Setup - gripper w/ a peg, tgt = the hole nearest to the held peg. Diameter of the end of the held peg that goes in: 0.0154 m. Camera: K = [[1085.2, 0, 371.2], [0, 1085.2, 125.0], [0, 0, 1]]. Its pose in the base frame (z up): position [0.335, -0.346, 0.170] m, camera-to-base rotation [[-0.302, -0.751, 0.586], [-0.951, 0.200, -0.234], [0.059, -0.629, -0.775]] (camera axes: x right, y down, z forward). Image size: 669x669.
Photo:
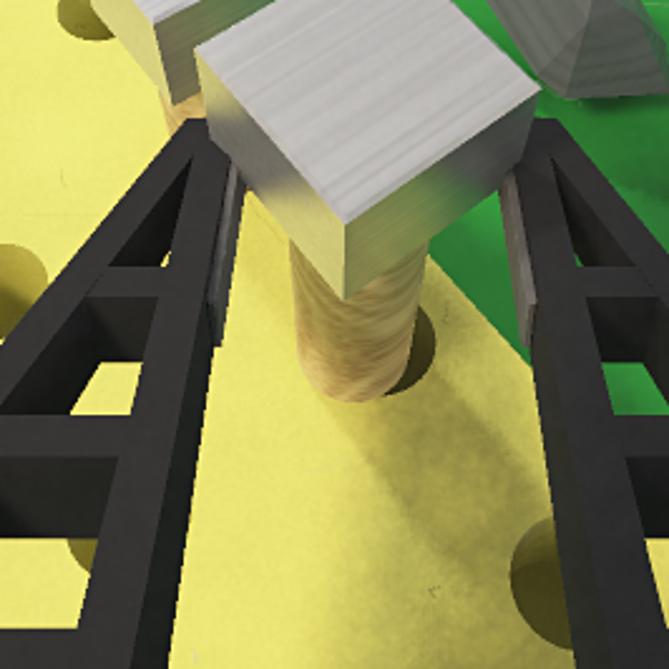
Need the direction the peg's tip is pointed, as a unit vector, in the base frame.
[0.12, -0.07, -0.99]
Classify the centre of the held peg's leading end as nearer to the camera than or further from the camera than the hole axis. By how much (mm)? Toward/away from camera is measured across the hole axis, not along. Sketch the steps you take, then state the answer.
Tip at [353, 350], hole at [378, 341]
Gap along the axis ≈ 0.7 mm
Pushed straight in, it lands at [353, 352]
Its miss has a component of 11.1 px nearer to the camera
Scale that way ≈ 6.67 px/mm
Offset = 11.1 / 6.67 = 1.7 mm
Final answer: 1.7 mm nearer
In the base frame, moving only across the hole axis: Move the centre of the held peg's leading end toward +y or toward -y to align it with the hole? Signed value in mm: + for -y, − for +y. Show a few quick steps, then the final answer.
Move to the right ≈ 3.6 mm, along [-0.29, -0.96, 0.06]
Move further from the camera ≈ 1.7 mm, along [0.96, -0.29, 0.04]
y: 3.6 × -0.96 + 1.7 × -0.29 = -3.9 mm
Final answer: 3.9
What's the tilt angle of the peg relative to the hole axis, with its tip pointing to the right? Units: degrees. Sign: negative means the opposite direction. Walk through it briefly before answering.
Tip at [353, 350]
50 mm back along its center line: [361, 175]
If it were straight, that would be at [346, 138]
The difference has a component of 15.6 px to the right
At about 10.04 px/mm, that's 15.6 / 10.04 = 1.6 mm
Its rear end leans asin(1.6 / 50) = 2° that way, so its tip points to the left
Final answer: -2
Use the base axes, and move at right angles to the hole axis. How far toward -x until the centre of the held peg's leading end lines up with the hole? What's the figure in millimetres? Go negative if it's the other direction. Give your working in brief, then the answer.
Move to the right ≈ 3.6 mm, along [-0.29, -0.96, 0.06]
Move further from the camera ≈ 1.7 mm, along [0.96, -0.29, 0.04]
x: 3.6 × -0.29 + 1.7 × 0.96 = 0.6 mm
Final answer: -0.6
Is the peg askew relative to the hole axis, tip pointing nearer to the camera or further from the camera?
further
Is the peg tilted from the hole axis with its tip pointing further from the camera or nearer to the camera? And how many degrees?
5 degrees further
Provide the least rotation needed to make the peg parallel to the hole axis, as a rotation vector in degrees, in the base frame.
[0, 5, 0]
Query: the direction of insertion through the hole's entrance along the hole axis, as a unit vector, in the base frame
[0.02, -0.07, -1.00]
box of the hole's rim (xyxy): [321, 290, 435, 395]
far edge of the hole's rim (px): [377, 290]
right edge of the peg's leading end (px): [399, 350]
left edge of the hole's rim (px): [321, 342]
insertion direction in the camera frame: [0.00, 0.59, 0.80]
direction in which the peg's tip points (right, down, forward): [-0.03, 0.52, 0.85]
